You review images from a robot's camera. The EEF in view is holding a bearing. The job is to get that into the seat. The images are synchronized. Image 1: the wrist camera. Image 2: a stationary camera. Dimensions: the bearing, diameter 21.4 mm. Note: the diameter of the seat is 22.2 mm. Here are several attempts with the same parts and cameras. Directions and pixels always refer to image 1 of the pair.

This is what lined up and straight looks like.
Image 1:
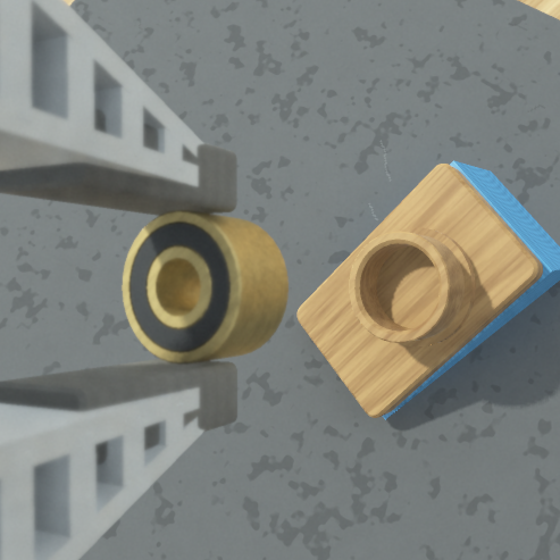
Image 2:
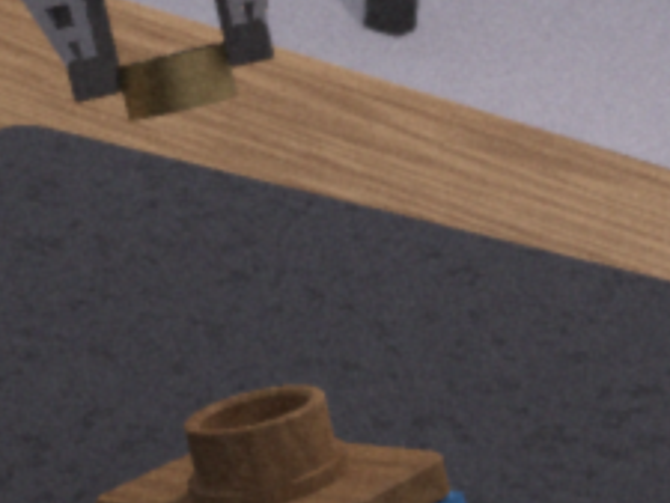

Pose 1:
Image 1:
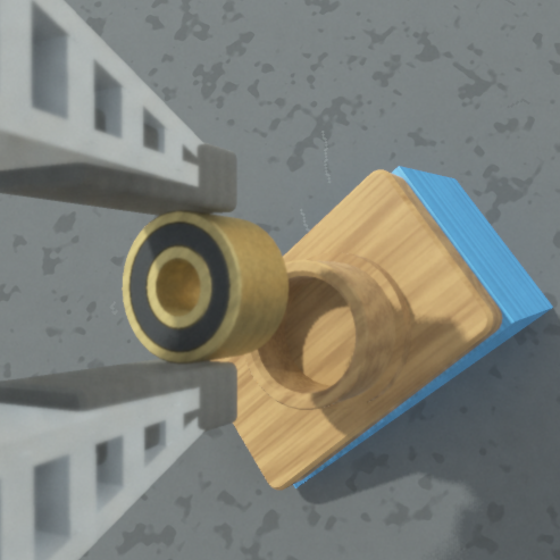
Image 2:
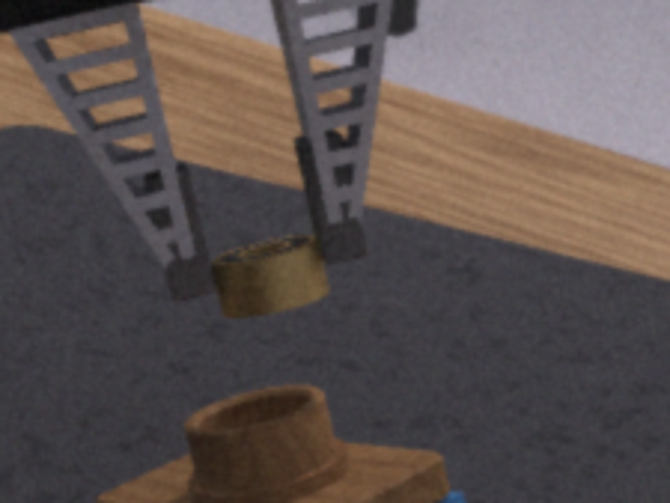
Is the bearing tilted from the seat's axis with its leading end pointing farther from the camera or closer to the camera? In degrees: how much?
0°

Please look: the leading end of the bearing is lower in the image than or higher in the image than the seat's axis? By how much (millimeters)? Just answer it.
higher, 9 mm

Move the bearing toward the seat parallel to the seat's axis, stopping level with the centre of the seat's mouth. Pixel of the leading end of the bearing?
(303, 287)

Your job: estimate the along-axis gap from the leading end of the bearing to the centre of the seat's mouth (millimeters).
20 mm
